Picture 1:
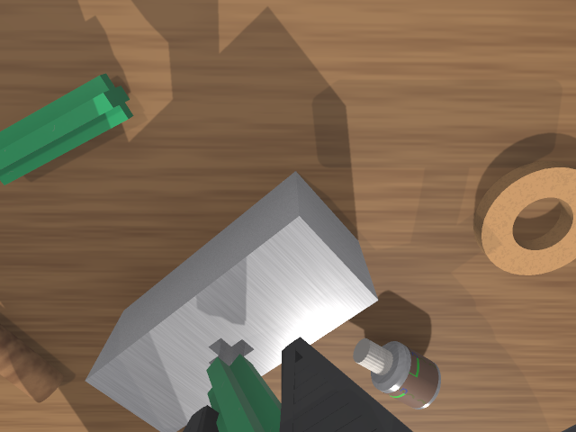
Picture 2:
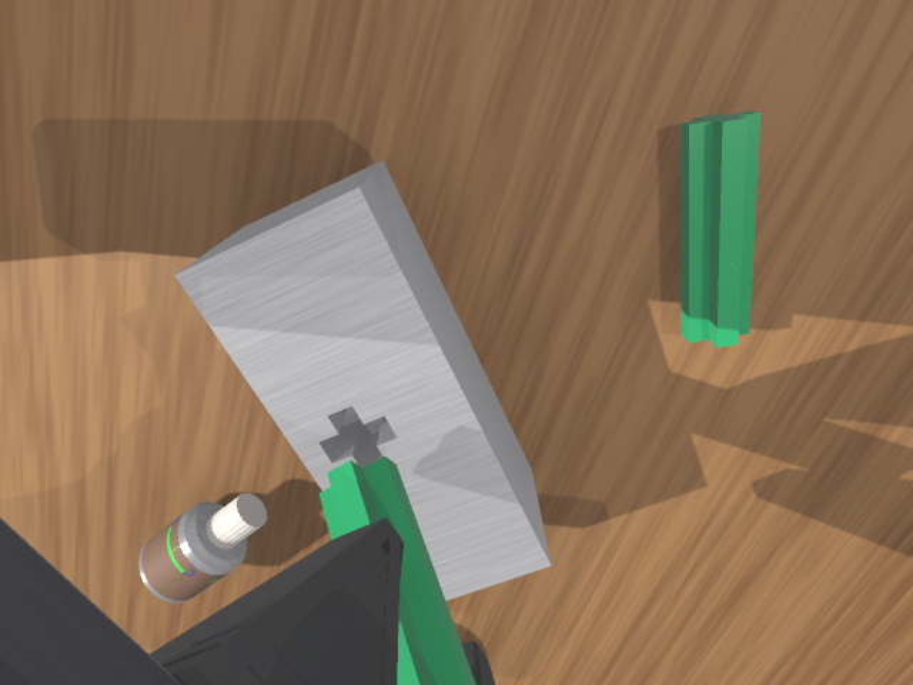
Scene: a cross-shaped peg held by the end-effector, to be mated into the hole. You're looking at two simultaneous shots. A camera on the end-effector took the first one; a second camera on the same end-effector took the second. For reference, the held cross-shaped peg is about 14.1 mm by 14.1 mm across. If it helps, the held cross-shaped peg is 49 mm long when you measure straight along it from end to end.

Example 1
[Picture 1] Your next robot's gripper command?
Tilt the cross-shaped peg's back end 12 degrees to the left and 31 degrees further from the camera, pivoting on its tip. Twist it 3 degrees clockwise, as seen from its back end. Shift the cross-shaped peg 1 mm to the left and 2 mm further from the camera. Then slide it straight in.
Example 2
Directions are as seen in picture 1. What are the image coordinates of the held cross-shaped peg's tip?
(229, 378)
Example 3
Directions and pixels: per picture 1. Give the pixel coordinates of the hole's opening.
(231, 356)
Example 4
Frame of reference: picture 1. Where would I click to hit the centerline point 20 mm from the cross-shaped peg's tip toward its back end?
(243, 404)
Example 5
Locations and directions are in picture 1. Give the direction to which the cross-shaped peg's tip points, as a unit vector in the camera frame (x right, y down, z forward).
[-0.30, 0.05, 0.95]
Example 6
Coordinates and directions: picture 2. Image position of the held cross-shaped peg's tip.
(358, 478)
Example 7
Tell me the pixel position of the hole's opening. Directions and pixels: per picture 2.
(357, 440)
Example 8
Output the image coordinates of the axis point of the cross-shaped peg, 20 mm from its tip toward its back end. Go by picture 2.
(390, 581)
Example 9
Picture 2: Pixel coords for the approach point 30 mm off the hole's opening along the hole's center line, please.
(329, 548)
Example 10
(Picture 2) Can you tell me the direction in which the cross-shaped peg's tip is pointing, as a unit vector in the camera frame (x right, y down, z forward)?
[-0.36, -0.73, 0.58]
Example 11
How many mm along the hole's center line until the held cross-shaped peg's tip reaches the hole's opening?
11 mm
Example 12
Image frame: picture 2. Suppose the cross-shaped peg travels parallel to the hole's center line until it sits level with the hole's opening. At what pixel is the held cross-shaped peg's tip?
(365, 446)
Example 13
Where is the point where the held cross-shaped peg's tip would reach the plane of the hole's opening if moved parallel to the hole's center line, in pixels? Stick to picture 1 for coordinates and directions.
(233, 351)
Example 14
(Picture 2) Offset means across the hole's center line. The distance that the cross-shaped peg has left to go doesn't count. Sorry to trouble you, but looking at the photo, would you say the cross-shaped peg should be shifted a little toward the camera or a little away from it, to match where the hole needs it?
toward
